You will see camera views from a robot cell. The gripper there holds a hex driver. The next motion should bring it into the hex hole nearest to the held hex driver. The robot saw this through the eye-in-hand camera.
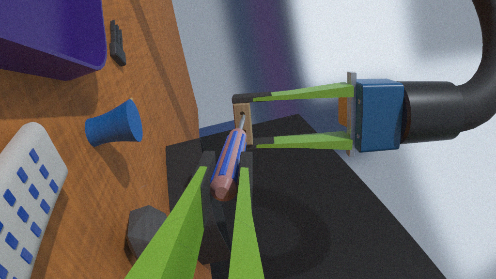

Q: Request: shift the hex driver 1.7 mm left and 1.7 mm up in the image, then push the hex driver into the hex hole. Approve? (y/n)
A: No. That move goes the wrong way. Tilt the hex driver's rear end 2° right, pivoting on its leading end. Turn it 5° counterclockwise, as seen from its rear end. Move the hex driver 1.7 mm left and 1.7 mm down in the image. Then guide it straight in.

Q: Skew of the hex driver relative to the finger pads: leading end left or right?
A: right

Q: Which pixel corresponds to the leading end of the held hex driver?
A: [243, 116]

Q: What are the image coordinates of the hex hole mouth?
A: [242, 113]

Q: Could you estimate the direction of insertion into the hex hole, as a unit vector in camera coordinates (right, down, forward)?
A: [0.01, -0.32, 0.95]

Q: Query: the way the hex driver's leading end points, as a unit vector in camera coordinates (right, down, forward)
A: [0.05, -0.32, 0.95]

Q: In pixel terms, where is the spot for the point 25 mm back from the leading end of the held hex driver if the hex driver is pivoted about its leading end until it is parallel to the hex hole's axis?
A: [242, 124]

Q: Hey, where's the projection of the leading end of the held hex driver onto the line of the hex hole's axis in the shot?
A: [241, 118]

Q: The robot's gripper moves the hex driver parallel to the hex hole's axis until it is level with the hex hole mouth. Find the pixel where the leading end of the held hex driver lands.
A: [244, 112]
